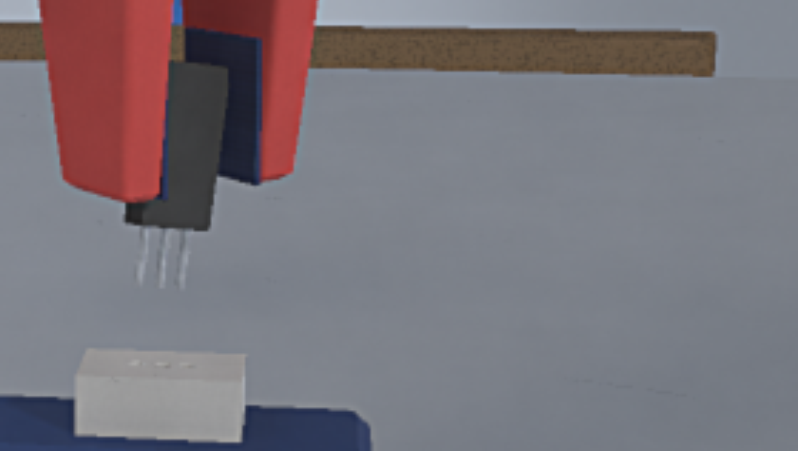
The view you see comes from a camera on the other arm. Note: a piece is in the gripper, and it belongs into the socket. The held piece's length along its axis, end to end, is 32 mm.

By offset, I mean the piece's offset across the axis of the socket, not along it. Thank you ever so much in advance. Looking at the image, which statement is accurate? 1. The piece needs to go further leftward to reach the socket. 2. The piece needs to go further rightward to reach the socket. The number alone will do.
2

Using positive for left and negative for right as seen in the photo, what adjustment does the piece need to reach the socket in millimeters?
-0.7 mm

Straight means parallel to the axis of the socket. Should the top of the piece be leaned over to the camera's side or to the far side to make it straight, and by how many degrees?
To the camera's side, 9 degrees.

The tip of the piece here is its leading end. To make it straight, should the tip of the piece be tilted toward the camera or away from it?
The tip should be tilted 9° away from the camera.

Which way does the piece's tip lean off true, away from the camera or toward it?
Toward

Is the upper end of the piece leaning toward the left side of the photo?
No

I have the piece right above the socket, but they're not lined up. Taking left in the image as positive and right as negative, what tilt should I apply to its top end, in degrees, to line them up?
6°

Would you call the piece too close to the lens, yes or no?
No

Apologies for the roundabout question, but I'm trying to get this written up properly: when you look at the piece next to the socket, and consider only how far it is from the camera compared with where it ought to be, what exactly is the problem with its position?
It's too far from the camera
